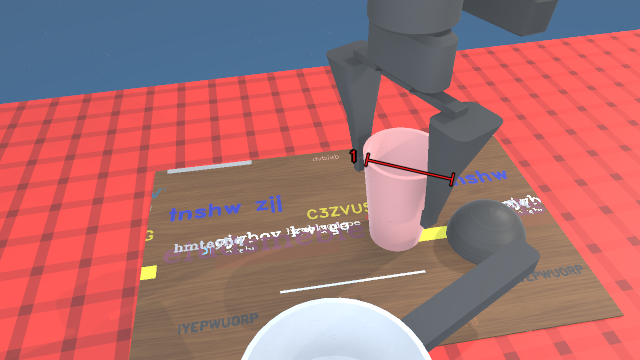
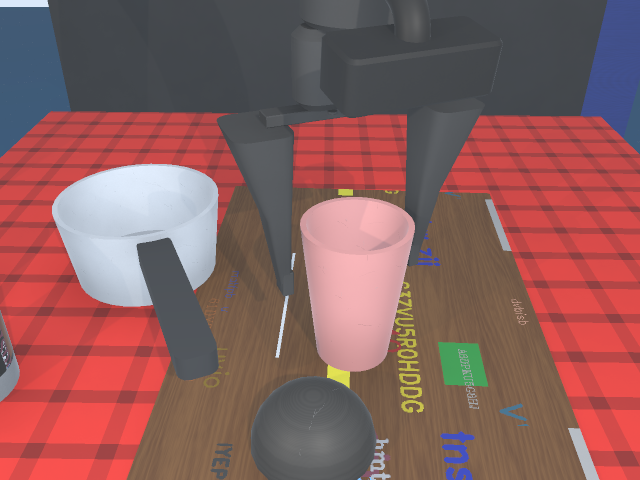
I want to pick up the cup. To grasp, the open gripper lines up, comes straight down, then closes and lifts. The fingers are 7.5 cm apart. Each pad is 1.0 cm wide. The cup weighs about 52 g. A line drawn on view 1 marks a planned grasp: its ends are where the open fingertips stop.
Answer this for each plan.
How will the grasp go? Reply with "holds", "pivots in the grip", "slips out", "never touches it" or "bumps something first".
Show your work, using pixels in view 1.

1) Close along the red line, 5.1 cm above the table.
Open fingertips: (367, 159) and (452, 179)
Way in: clear.
The fingers overlap it by 4.0 cm from their tips.
They meet a corner or a slope.
That's too steep for friction to hold.
Answer: slips out
